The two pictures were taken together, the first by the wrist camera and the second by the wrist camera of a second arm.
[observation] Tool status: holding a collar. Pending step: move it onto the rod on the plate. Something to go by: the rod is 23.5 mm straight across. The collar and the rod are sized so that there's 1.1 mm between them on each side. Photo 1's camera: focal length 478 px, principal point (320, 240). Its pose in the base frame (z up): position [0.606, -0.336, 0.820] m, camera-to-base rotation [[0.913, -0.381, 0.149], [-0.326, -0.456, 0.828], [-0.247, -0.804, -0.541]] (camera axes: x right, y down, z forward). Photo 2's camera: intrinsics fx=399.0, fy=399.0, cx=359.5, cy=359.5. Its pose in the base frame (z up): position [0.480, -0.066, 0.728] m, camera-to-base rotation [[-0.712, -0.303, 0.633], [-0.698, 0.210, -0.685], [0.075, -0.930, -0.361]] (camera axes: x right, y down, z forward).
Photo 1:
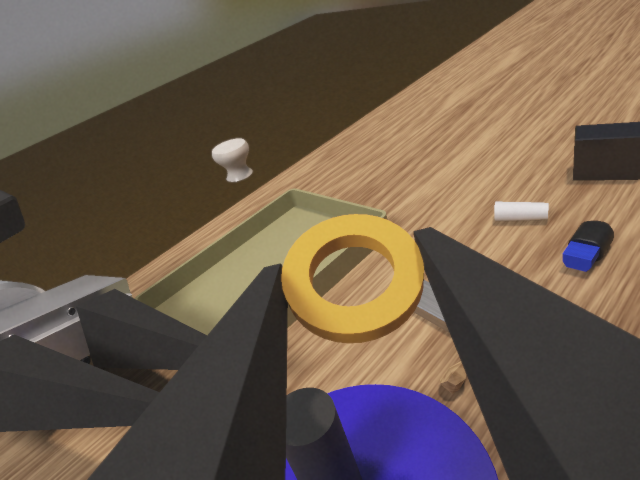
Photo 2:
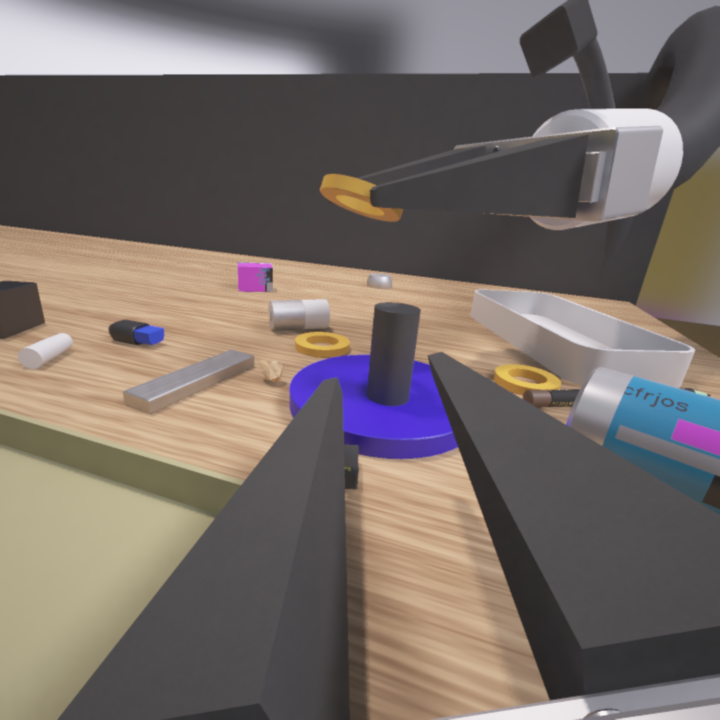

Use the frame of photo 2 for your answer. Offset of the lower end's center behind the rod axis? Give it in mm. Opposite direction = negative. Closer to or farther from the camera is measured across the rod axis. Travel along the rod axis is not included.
19.9

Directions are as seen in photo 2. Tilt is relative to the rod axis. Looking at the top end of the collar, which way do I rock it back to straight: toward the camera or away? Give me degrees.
Toward the camera, 13°

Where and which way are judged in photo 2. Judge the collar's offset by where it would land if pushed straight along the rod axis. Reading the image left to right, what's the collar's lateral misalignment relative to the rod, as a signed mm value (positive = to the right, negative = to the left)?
-23.5 mm

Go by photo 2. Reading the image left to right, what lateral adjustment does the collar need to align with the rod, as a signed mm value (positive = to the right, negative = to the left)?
+23.5 mm

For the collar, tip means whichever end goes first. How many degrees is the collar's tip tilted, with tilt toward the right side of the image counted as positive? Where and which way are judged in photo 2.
-13°

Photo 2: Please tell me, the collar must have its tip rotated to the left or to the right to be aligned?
To the right.
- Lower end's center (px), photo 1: (353, 280)
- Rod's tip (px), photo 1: (302, 415)
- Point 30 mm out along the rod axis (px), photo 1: (277, 358)
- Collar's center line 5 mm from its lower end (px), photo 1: (351, 271)
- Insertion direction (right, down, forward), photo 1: [0.25, 0.80, 0.54]
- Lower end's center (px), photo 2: (360, 205)
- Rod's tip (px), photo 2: (397, 307)
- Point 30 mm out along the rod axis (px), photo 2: (404, 246)
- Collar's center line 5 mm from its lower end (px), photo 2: (363, 196)
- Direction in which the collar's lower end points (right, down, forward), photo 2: [-0.31, 0.94, 0.14]
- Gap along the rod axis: 46.4 mm
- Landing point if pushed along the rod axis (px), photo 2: (353, 295)
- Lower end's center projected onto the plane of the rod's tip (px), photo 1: (380, 376)

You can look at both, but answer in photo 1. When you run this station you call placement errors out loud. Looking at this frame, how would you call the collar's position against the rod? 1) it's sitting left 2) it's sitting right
2

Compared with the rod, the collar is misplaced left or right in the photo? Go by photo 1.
Right
